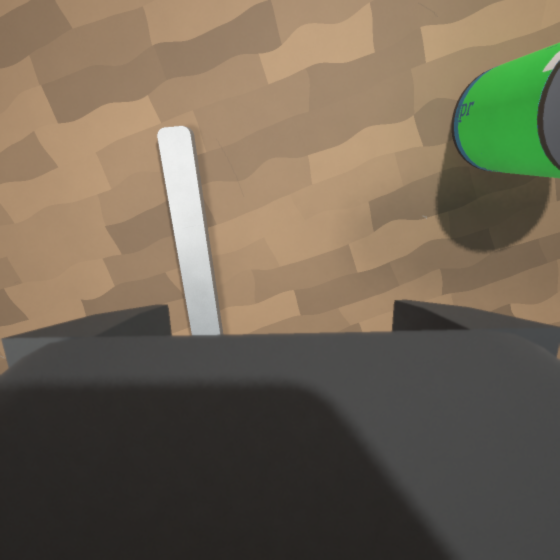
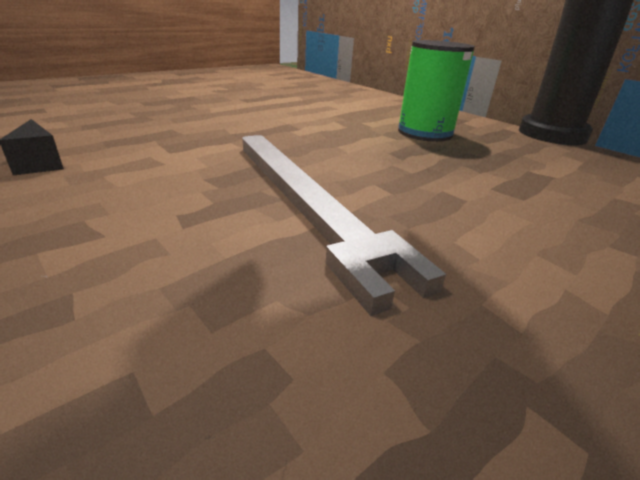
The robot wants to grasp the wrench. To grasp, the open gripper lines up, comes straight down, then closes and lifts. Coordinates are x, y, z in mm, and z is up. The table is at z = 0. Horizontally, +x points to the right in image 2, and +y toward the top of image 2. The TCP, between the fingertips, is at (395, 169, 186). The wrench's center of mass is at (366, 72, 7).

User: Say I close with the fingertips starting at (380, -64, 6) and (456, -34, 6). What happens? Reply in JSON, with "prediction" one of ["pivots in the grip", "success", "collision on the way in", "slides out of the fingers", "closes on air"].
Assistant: {"prediction": "pivots in the grip"}
